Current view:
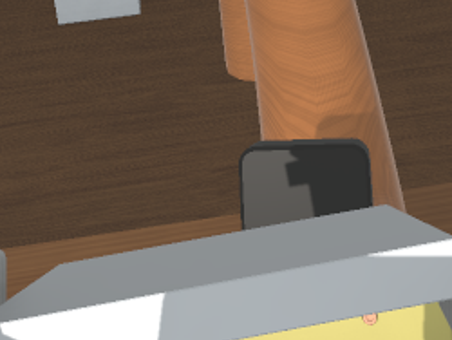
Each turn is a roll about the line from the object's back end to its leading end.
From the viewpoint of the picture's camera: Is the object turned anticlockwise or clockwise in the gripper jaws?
Anticlockwise
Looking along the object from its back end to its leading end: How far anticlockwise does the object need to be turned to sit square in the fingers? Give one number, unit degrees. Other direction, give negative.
-10
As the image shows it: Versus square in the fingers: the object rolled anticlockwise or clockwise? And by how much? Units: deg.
Anticlockwise, 10 degrees
